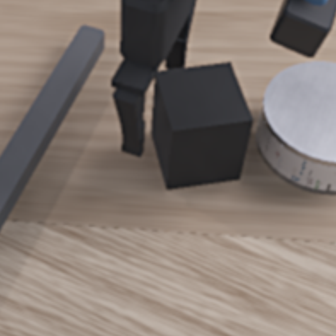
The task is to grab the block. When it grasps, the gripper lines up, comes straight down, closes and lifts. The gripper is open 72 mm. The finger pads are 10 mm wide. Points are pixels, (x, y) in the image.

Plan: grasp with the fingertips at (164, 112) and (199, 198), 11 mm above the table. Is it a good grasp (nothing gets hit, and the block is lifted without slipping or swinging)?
Yes.
